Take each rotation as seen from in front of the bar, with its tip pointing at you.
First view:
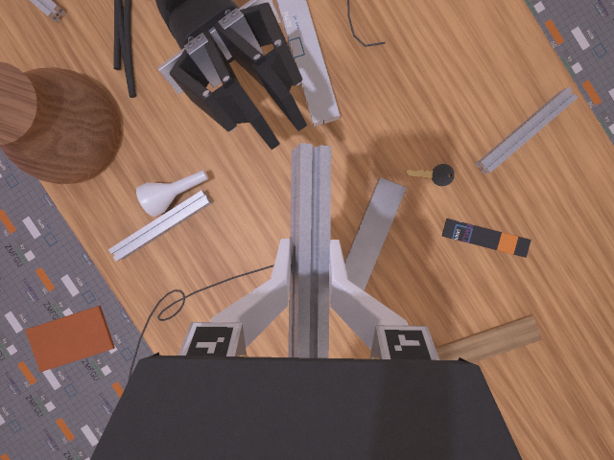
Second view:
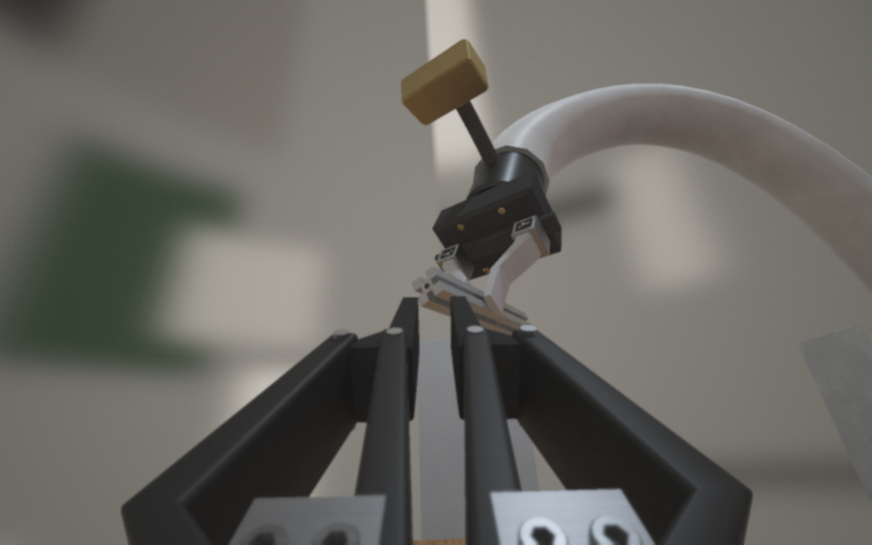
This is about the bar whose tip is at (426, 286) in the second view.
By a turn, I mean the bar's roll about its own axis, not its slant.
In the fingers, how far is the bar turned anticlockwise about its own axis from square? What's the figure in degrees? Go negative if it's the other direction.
19
